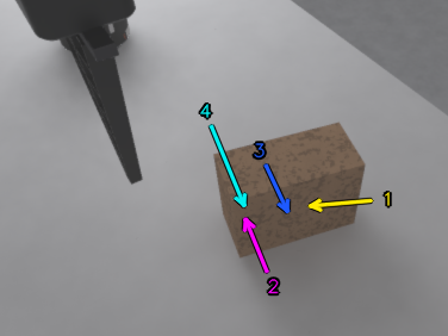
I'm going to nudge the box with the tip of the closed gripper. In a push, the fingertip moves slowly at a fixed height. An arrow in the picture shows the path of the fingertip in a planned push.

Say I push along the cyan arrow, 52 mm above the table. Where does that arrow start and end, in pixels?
From (211, 126) to (243, 205)

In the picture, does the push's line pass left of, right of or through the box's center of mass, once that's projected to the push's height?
Left of it

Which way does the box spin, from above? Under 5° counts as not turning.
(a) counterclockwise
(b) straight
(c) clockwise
a
